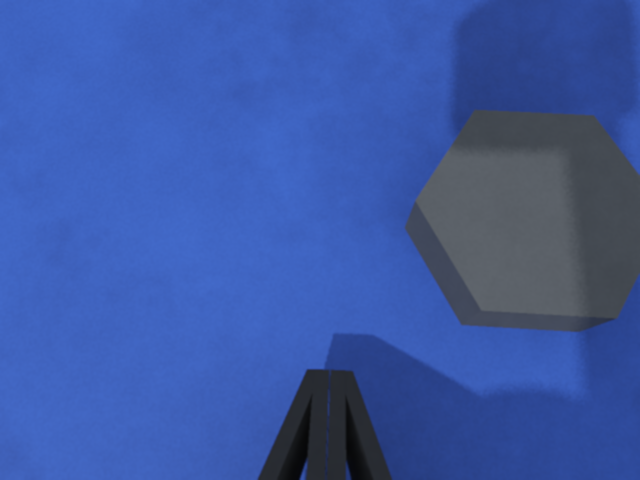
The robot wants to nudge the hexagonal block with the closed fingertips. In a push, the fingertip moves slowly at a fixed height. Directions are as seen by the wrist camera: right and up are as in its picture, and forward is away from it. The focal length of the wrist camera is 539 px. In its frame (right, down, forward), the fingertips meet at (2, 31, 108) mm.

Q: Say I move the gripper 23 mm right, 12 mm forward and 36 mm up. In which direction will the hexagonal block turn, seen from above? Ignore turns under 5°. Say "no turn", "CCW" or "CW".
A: CW
